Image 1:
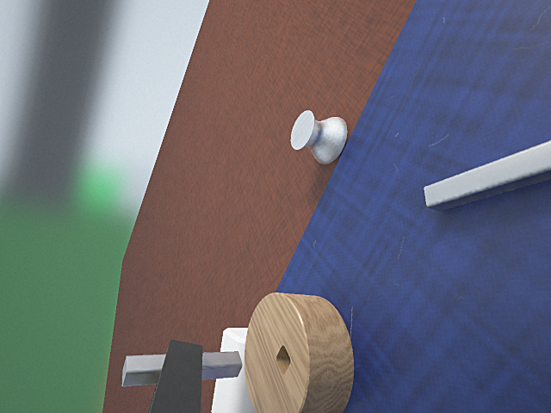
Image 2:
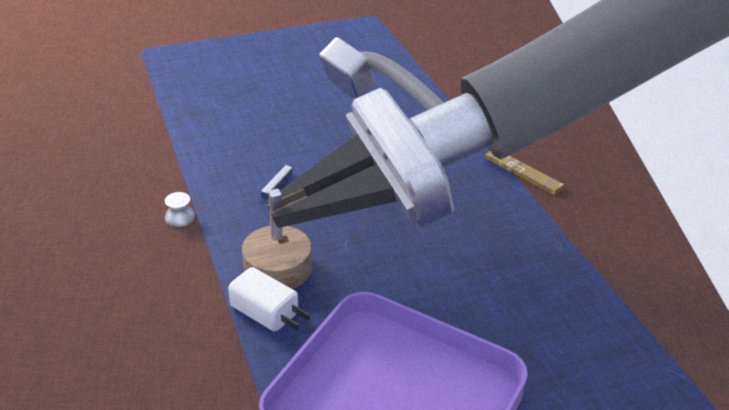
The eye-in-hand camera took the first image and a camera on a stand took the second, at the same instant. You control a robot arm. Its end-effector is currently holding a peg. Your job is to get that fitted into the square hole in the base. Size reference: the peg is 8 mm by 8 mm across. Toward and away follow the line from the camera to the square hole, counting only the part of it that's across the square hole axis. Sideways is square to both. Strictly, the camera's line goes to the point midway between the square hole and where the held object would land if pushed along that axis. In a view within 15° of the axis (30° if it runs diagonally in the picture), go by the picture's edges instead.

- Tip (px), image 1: (237,363)
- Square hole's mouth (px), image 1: (283,359)
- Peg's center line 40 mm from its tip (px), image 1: (138,370)
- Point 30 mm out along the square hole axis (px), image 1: (215,362)
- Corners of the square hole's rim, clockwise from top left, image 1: (283,343), (291,361), (283,376), (275,358)
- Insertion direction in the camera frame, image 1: [0.86, 0.20, 0.48]
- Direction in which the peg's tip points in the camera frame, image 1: [0.87, 0.17, 0.47]
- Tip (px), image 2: (276,236)
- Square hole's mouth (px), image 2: (283,239)
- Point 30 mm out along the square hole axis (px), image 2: (281,211)
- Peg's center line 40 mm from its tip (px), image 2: (275,197)
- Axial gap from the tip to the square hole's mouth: 14.6 mm
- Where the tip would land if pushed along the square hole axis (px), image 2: (277,250)
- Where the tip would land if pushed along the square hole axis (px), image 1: (267,362)

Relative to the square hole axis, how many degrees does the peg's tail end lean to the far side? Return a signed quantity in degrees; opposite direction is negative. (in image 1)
1

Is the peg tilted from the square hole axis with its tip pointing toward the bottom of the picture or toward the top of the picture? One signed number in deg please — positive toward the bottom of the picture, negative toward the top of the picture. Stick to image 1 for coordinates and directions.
-1

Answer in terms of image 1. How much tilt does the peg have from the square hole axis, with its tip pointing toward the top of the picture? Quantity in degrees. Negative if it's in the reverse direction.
1

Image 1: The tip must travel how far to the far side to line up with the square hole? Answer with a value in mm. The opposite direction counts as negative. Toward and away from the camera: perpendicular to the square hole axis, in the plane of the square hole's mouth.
-13.8

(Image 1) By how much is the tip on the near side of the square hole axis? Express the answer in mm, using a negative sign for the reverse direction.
-13.8
